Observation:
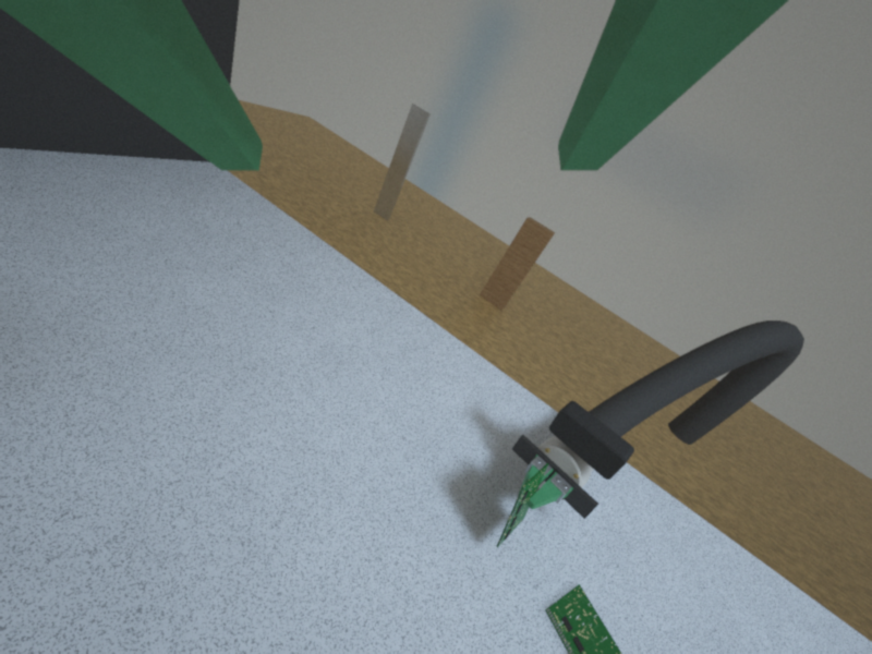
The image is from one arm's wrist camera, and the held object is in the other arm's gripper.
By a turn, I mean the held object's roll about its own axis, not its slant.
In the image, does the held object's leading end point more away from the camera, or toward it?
toward
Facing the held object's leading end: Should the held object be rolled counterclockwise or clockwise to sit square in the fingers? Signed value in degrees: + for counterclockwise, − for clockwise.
-11
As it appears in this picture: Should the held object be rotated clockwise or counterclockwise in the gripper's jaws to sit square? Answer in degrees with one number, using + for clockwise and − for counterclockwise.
11
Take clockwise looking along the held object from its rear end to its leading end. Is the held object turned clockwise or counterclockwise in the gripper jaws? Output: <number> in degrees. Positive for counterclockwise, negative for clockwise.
-11
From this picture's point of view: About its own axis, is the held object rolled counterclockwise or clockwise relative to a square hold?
counterclockwise
